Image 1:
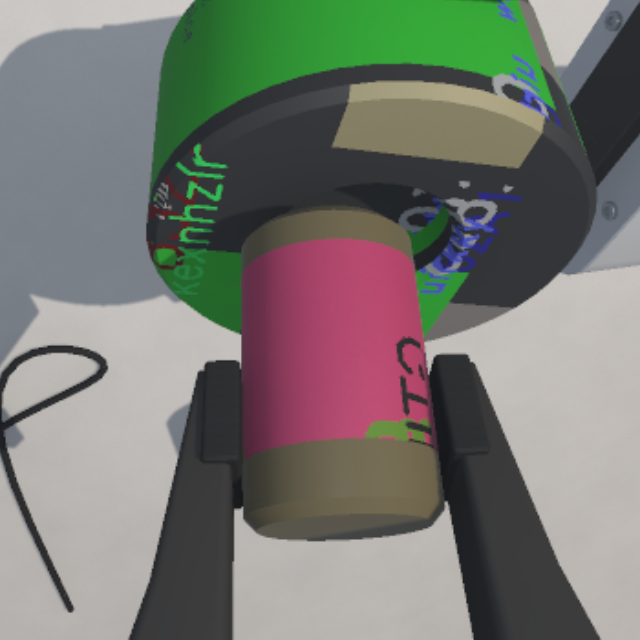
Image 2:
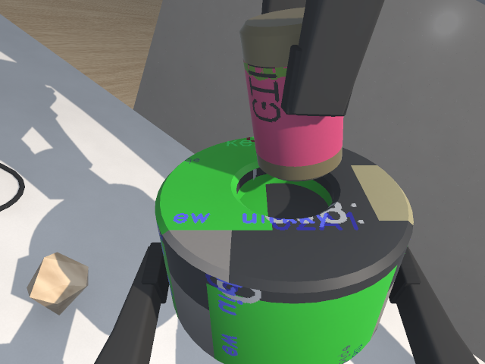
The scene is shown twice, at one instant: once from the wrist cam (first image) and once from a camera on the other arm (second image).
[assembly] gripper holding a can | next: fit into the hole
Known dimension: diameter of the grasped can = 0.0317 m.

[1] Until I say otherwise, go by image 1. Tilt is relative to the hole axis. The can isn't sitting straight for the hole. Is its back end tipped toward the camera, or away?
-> Away
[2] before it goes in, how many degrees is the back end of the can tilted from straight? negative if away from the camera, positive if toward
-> -8°
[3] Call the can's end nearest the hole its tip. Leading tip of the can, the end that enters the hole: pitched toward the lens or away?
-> Toward the lens
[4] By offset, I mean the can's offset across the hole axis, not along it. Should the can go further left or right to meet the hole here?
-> right
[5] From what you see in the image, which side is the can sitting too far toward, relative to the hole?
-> The left
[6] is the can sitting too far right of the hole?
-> no
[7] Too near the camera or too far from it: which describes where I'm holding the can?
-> Too near the camera.
